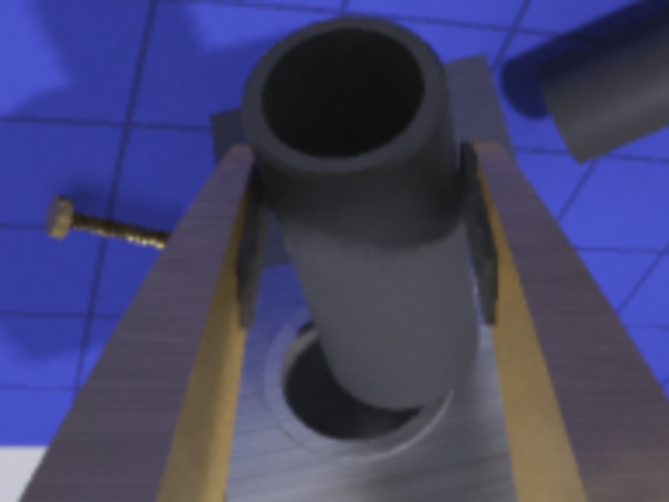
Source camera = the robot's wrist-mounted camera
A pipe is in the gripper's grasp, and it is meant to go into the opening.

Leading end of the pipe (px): [401, 337]
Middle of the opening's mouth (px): [358, 369]
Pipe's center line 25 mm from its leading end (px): [381, 252]
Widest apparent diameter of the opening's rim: 159 px
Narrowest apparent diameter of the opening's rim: 138 px
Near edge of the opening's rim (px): [377, 438]
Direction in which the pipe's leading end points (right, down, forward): [0.14, 0.49, 0.86]
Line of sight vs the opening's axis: 29°
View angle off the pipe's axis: 28°
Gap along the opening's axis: 1.9 mm
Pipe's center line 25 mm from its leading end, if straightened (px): [377, 246]
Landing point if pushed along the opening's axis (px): [403, 344]
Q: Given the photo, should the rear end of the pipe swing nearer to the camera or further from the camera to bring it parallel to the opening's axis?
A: Further
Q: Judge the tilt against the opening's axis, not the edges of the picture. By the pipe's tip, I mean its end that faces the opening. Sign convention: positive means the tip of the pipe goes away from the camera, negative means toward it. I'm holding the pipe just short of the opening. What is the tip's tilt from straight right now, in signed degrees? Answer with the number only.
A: 3
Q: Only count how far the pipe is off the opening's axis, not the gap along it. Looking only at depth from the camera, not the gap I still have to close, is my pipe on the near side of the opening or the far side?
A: It's on the far side.
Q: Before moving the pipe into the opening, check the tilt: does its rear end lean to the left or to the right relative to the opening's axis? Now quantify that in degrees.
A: 0°
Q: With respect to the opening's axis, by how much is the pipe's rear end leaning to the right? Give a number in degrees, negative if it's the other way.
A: 0
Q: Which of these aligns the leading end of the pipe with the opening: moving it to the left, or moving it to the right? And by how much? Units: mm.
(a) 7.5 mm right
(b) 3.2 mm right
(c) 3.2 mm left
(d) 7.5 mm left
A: d
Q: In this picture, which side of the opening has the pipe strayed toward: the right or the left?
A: It has strayed toward the right.
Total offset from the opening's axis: 7.8 mm
